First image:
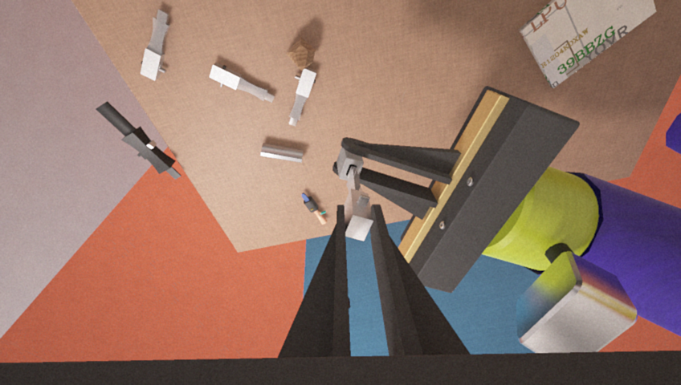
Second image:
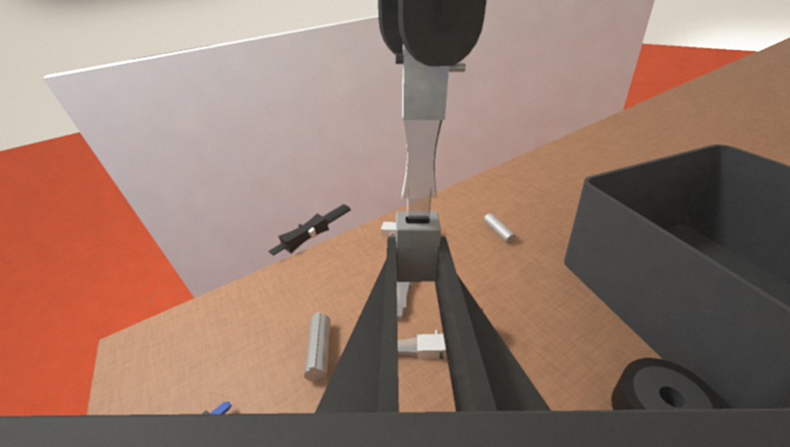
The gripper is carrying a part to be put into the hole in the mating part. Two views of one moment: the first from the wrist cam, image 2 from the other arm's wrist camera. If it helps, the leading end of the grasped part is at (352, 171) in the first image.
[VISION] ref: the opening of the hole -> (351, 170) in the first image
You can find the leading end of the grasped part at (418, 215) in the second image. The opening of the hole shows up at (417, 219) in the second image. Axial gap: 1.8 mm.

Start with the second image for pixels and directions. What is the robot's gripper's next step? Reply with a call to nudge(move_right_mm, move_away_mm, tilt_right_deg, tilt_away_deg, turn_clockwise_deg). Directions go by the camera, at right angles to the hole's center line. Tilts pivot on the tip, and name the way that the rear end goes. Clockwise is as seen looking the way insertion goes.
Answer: nudge(-0.2, 0.3, 0, -4, 0)
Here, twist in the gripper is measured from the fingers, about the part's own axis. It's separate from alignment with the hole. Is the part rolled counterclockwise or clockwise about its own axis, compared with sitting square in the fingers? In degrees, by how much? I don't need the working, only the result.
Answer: Clockwise, 19°
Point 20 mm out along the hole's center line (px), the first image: (355, 187)
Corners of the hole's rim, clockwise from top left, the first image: (350, 163), (357, 165), (352, 177), (345, 175)
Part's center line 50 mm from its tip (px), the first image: (357, 220)
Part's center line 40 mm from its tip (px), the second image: (423, 88)
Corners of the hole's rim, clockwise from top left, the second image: (405, 215), (429, 215), (430, 223), (405, 223)
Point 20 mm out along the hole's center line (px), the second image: (420, 165)
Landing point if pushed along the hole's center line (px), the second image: (418, 220)
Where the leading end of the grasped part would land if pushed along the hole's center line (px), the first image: (352, 170)
